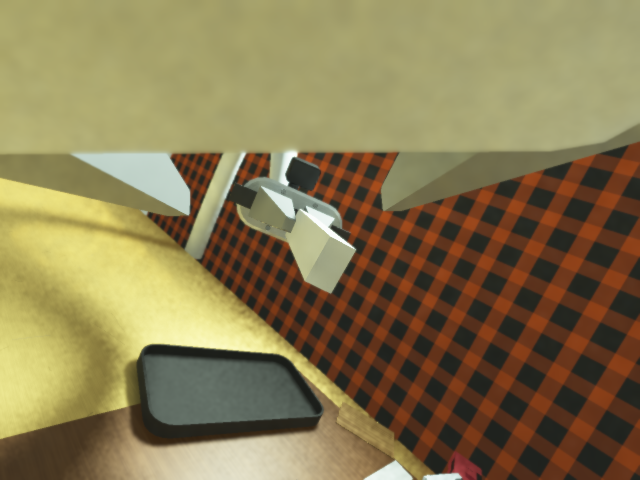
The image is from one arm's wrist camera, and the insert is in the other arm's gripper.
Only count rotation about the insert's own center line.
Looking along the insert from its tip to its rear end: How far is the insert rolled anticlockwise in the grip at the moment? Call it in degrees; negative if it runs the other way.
-5.2

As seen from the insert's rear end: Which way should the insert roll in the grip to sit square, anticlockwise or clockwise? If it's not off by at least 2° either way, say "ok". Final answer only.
clockwise
